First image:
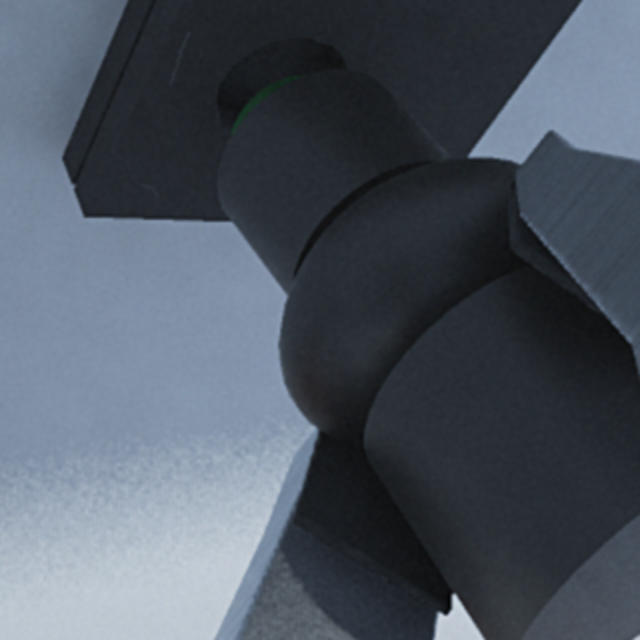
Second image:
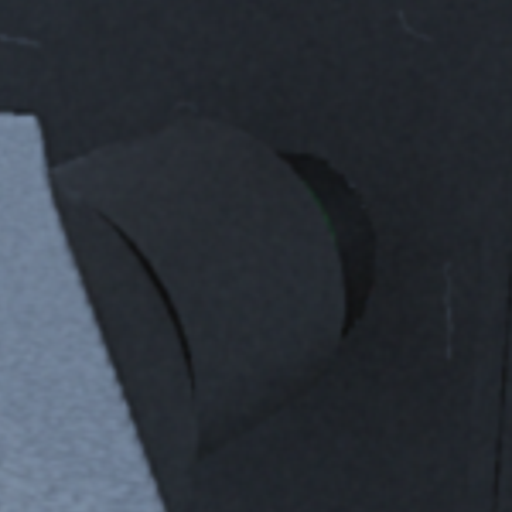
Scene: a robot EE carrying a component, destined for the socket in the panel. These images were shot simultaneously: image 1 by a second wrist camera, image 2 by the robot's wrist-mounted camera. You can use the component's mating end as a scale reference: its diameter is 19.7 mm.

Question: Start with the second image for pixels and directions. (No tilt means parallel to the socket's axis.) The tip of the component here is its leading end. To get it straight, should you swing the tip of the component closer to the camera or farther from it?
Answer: farther
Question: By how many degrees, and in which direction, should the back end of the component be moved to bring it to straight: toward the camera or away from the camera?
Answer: 7°, toward the camera
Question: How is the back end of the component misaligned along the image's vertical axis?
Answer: Tilted down
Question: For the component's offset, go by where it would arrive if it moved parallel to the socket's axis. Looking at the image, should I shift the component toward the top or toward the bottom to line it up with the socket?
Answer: Shift it toward the bottom of the image.
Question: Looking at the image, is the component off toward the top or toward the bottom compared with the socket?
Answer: It's off toward the top of the image.
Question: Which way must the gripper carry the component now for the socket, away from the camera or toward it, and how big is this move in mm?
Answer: Away from the camera, 1.4 mm.
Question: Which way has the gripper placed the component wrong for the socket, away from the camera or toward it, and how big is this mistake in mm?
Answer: Toward the camera, 1.4 mm.
